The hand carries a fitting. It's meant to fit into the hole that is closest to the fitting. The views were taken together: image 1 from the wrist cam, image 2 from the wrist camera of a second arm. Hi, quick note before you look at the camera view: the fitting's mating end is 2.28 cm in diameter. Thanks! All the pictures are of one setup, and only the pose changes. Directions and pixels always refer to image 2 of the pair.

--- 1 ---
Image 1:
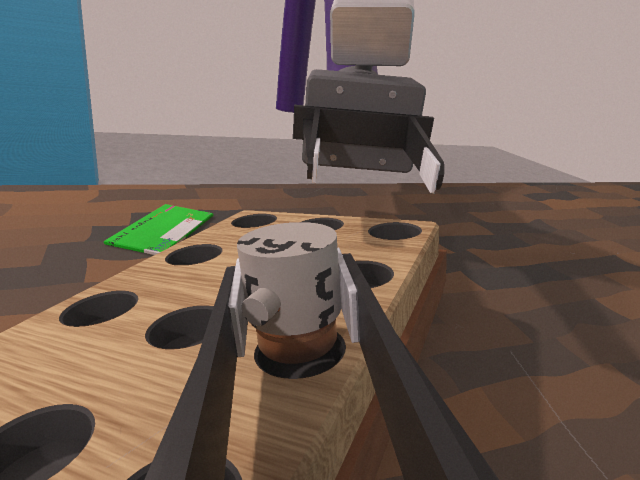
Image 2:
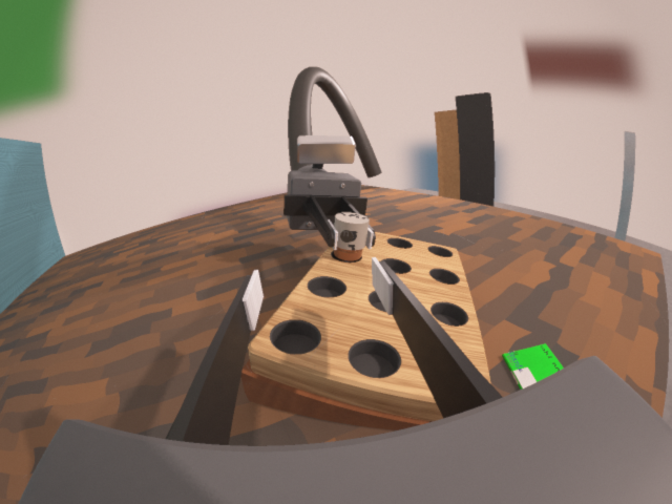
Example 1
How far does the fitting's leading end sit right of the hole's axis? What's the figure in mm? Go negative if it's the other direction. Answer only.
+1.0
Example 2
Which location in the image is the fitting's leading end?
(347, 254)
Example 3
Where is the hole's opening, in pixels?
(346, 255)
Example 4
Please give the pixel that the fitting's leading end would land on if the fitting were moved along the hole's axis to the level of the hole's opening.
(347, 256)

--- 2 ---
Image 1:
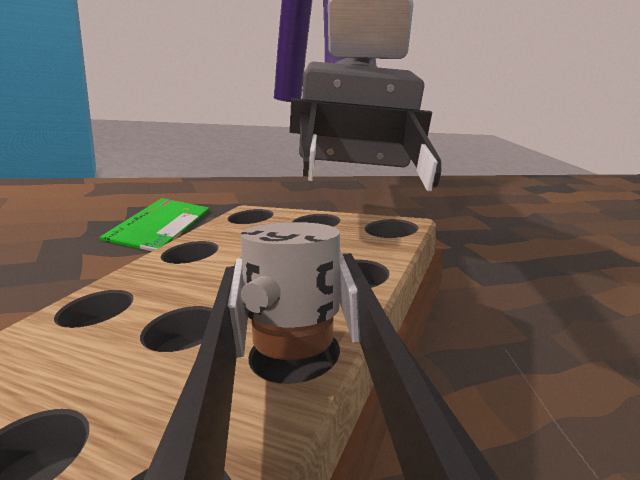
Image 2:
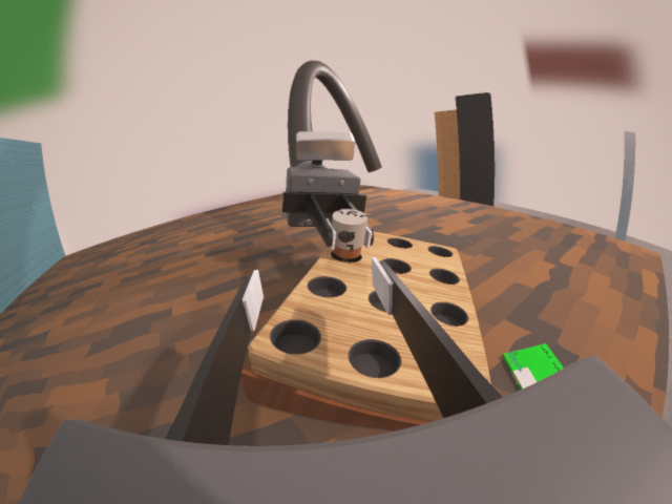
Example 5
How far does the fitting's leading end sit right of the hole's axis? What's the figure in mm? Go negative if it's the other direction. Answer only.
+0.1
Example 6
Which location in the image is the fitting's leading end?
(347, 251)
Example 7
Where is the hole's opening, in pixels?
(346, 255)
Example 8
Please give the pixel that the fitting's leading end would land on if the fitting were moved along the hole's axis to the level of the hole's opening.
(346, 255)

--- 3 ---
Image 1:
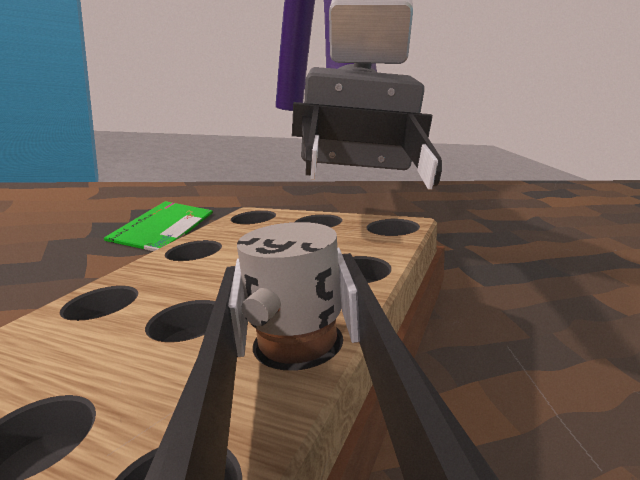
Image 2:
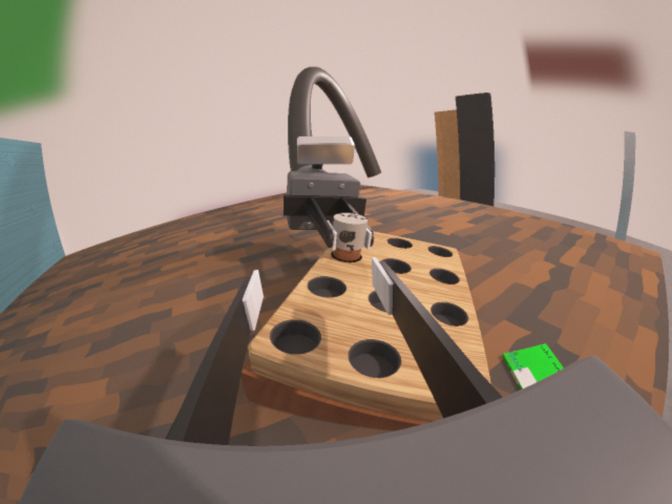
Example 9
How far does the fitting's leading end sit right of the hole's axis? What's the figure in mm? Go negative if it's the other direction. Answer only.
0.0
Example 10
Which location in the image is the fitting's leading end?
(346, 254)
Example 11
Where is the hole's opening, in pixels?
(346, 255)
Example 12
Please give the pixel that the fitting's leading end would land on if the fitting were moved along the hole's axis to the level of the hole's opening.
(346, 255)
